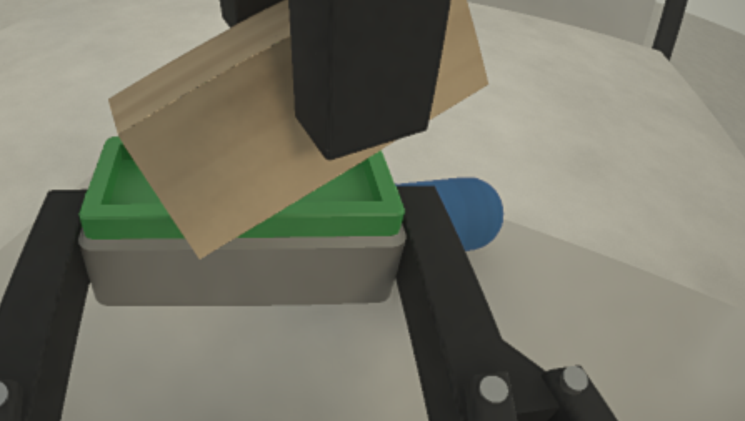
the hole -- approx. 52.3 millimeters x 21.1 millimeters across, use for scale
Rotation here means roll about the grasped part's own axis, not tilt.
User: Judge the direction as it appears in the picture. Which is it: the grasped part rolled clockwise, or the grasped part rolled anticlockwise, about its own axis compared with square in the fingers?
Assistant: anticlockwise
